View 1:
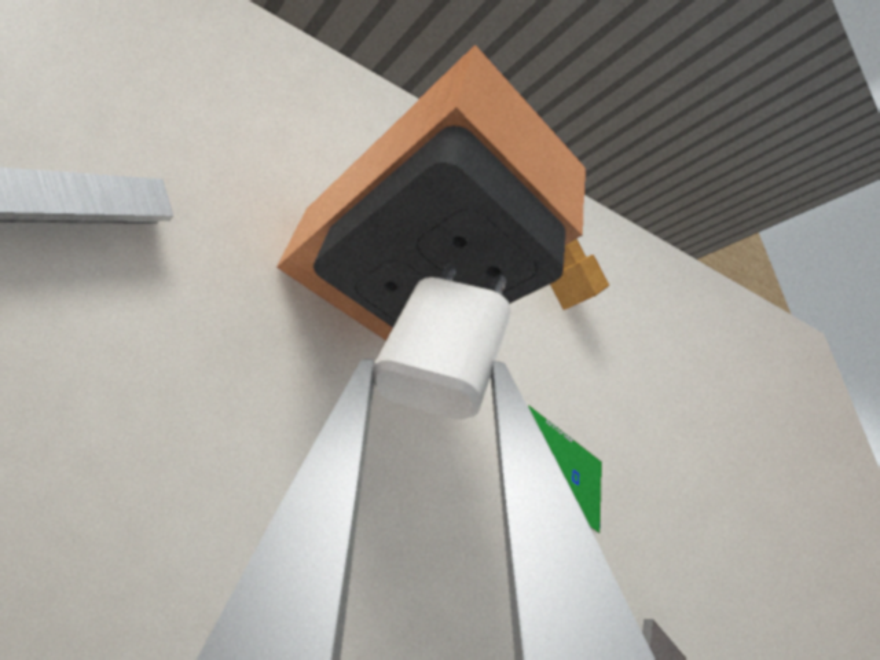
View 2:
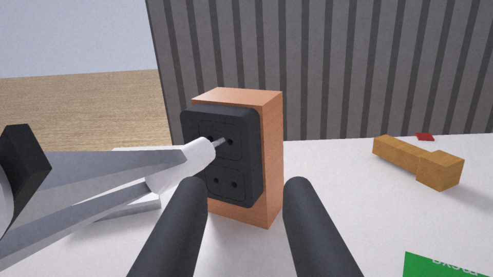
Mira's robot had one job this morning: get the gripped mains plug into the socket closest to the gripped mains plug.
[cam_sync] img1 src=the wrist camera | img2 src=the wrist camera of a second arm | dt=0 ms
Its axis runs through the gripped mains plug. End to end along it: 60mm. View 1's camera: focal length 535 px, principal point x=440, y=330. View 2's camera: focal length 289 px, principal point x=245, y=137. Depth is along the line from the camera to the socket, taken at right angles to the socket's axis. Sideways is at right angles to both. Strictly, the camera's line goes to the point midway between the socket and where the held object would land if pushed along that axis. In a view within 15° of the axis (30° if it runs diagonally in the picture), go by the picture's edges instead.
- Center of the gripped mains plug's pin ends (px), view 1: x=475, y=273
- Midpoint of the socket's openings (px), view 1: x=476, y=257
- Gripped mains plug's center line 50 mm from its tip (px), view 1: x=433, y=370
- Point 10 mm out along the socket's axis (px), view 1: x=472, y=277
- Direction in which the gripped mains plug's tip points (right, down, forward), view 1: [0.31, -0.67, 0.67]
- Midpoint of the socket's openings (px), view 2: x=219, y=140
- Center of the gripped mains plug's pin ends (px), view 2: x=217, y=145
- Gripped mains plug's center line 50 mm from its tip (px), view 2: x=167, y=172
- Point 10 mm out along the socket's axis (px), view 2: x=213, y=145
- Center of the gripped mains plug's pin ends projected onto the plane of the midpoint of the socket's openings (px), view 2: x=221, y=142
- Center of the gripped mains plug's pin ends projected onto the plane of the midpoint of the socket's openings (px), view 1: x=478, y=262
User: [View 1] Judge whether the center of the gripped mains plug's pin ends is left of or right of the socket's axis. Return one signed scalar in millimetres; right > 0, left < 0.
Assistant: 1
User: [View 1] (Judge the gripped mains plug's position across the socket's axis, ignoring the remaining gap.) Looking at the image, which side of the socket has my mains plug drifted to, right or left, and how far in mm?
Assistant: Right, 1 mm
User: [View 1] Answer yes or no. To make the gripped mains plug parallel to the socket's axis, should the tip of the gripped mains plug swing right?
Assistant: No
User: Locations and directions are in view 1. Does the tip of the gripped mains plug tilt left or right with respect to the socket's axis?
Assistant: Right
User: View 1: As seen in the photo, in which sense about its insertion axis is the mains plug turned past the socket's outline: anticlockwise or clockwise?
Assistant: anticlockwise
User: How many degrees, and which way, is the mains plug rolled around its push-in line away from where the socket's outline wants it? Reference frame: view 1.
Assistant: 43° counterclockwise.
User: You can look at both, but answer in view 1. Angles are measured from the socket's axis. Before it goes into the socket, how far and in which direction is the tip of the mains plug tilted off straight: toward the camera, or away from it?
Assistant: 7° away from the camera
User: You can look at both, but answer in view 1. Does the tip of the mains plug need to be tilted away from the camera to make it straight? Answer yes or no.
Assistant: no
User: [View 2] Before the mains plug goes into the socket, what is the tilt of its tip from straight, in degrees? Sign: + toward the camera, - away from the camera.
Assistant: +8°
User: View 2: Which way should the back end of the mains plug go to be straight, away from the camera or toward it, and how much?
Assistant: Toward the camera, 8 degrees.
